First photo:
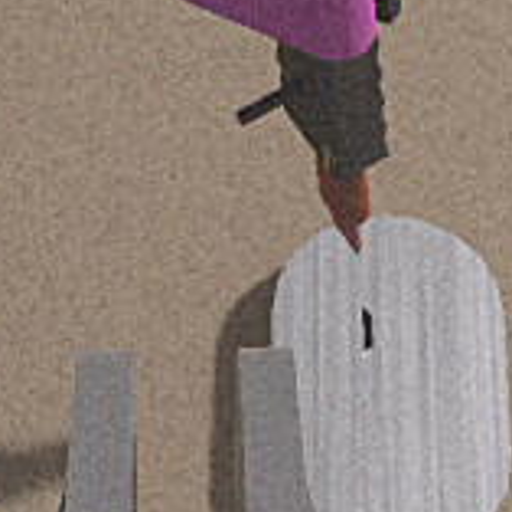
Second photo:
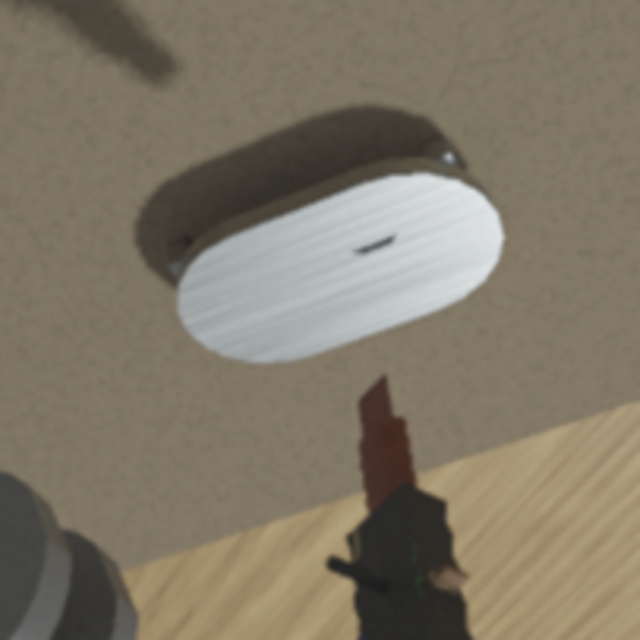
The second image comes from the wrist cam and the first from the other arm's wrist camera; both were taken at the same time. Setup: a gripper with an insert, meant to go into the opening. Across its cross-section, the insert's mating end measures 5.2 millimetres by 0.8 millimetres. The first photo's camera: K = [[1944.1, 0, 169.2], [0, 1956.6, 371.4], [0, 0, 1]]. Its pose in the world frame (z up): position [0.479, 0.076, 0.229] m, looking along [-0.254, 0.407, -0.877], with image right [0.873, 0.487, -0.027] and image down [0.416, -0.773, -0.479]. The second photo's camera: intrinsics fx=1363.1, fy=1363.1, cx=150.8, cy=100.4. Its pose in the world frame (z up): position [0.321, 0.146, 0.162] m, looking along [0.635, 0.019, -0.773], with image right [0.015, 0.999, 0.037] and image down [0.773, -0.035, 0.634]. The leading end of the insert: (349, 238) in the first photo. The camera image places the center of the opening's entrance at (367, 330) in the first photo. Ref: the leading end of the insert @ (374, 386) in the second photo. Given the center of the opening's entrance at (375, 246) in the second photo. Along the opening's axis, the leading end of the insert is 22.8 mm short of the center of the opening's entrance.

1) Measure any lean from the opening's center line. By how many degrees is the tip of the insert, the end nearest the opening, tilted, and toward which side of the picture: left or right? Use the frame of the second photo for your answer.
2° to the right

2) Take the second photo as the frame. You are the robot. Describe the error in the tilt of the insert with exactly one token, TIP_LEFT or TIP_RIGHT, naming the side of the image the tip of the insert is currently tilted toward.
TIP_RIGHT
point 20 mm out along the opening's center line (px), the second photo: (404, 374)
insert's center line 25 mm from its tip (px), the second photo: (404, 579)
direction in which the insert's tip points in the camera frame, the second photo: [0.02, -0.55, 0.83]
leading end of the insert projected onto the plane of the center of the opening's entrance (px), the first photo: (338, 352)

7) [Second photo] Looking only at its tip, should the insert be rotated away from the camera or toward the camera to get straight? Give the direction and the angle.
Toward the camera, 7°

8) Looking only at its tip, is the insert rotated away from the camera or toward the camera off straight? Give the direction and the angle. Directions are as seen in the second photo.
Away from the camera, 7°

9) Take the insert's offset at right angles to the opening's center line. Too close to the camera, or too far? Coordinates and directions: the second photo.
Too close.

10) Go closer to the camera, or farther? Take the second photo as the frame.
Farther.
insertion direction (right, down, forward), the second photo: [-0.04, -0.63, 0.77]
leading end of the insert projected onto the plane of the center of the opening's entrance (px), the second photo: (343, 238)
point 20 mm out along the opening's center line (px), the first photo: (380, 230)

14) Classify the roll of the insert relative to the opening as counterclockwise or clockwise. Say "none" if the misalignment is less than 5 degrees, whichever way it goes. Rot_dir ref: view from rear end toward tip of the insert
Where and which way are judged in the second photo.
counterclockwise

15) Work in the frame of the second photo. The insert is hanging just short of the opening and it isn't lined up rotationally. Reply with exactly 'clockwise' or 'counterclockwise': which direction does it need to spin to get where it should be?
clockwise

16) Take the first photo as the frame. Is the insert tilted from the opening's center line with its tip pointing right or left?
right

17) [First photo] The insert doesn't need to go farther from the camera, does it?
Yes, it does.

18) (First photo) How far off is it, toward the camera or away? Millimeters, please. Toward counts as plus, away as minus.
+3.2 mm
